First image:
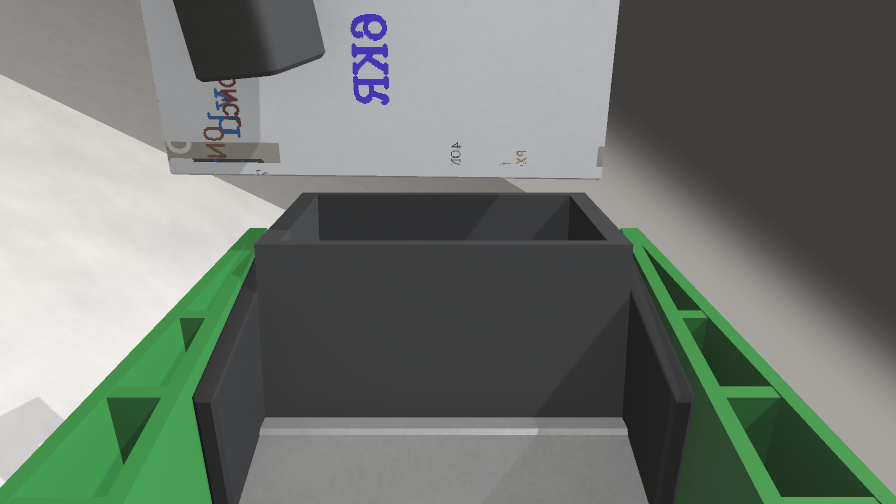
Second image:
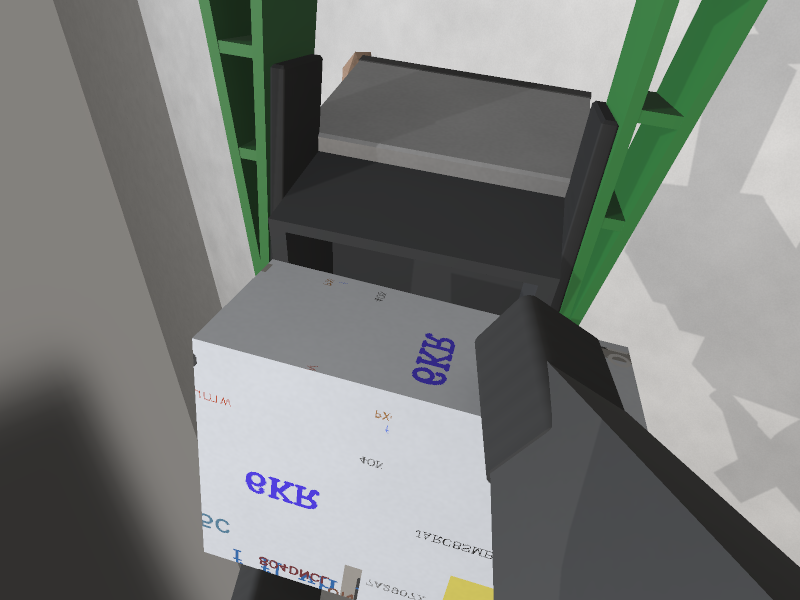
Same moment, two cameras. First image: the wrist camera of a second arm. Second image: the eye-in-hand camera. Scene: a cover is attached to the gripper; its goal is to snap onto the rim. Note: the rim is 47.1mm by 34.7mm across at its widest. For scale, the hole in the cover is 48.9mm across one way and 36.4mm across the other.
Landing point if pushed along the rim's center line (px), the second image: x=435, y=350
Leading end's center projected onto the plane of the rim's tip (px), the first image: x=399, y=208
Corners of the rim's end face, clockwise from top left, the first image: x=302, y=192, x=584, y=192, x=633, y=244, x=254, y=244
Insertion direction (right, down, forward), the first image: [0.00, 0.97, 0.26]
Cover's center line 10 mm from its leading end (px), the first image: x=396, y=55
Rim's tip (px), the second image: x=401, y=324
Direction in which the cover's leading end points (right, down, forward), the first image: [0.00, 0.88, 0.47]

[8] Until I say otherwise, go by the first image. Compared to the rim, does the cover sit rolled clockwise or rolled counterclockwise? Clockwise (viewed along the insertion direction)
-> Clockwise
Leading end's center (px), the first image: x=397, y=123

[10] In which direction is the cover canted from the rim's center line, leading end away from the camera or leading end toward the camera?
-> Away

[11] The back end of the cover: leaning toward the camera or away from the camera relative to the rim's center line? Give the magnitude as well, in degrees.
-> 13° toward

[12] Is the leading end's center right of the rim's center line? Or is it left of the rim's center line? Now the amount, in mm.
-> 6.6 mm left

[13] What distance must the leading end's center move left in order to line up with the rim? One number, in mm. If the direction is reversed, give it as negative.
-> -6.6

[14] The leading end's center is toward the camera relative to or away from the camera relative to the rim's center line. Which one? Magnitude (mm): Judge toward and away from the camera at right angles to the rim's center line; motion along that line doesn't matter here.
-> 4.8 mm away

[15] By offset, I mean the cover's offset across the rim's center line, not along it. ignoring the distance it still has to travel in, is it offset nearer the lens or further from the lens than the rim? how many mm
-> further from the lens, 4.8 mm

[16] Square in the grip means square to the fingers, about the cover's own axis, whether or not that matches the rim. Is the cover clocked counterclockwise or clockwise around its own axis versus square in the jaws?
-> Counterclockwise
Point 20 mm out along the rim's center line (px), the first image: x=443, y=74
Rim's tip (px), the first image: x=443, y=214
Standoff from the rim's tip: 12.7 mm
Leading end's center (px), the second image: x=420, y=404
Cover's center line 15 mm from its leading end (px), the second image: x=400, y=471
